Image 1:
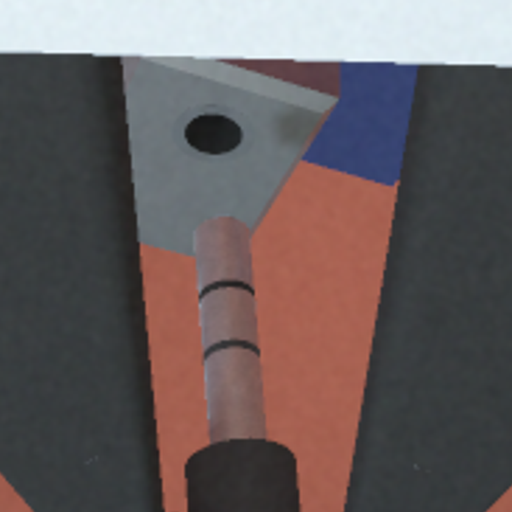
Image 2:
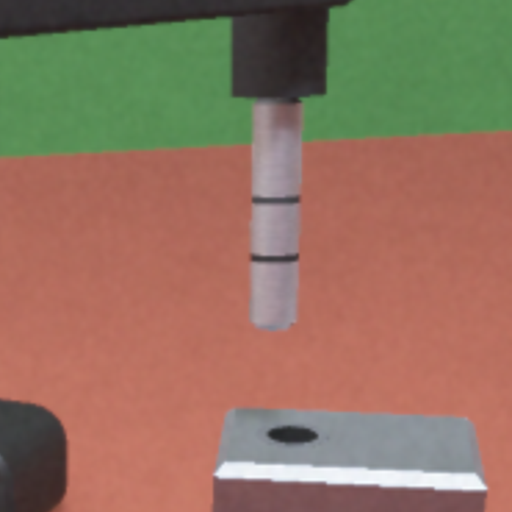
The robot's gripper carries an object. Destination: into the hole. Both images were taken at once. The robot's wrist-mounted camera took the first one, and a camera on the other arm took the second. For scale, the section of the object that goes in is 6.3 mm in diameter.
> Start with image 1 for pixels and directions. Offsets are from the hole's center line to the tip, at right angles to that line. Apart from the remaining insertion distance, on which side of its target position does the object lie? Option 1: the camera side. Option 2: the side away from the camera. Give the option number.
1

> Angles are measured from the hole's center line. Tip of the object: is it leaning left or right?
Left.

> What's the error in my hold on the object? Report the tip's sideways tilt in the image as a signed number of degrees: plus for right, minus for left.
-6°

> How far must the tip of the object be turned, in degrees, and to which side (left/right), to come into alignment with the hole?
6 degrees, right

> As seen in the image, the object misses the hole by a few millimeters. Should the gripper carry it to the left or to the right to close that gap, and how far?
To the left, 1.4 mm

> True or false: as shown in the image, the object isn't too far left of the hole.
True
